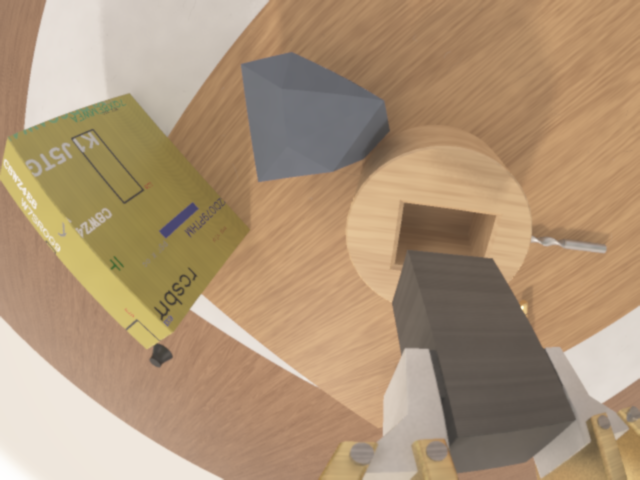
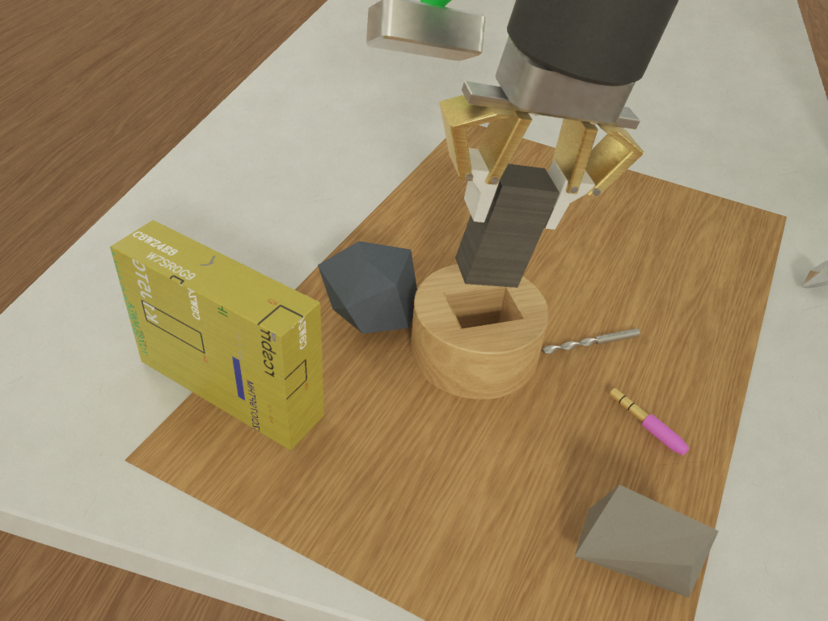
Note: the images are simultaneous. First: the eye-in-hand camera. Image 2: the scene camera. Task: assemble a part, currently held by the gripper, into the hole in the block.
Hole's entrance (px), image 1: x=444, y=243
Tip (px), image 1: x=442, y=281
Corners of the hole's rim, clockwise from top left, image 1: x=403, y=204, x=497, y=217, x=479, y=277, x=394, y=266
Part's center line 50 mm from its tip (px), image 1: x=479, y=387
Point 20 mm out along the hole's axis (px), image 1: x=448, y=268
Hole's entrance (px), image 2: x=484, y=304
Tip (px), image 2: x=486, y=272
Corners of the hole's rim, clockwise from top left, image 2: x=446, y=292, x=505, y=284, x=524, y=316, x=462, y=326
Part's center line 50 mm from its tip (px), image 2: x=512, y=207
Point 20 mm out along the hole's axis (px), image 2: x=488, y=281
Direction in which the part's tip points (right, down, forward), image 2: [-0.24, 0.74, 0.63]
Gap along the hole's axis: 28.5 mm
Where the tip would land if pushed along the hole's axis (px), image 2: x=480, y=305
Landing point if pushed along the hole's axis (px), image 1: x=437, y=243
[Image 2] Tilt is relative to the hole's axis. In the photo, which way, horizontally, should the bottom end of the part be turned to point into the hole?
Right
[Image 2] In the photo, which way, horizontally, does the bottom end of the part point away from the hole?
Left
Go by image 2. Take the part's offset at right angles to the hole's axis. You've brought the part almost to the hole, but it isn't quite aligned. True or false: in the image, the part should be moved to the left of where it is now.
False
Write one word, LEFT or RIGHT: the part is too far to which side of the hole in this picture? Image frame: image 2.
LEFT
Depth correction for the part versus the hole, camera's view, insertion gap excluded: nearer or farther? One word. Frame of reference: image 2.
farther
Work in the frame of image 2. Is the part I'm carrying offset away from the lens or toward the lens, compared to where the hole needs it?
It's offset toward the lens.
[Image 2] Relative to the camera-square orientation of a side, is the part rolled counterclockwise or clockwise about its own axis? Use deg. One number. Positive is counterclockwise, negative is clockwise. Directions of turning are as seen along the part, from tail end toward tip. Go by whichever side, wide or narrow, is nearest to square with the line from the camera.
29
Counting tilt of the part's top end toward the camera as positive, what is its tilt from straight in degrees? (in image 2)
-4°
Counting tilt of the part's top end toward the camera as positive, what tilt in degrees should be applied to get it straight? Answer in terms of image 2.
4°
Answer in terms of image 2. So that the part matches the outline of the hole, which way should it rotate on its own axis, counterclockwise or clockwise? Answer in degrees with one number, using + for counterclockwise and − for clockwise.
5
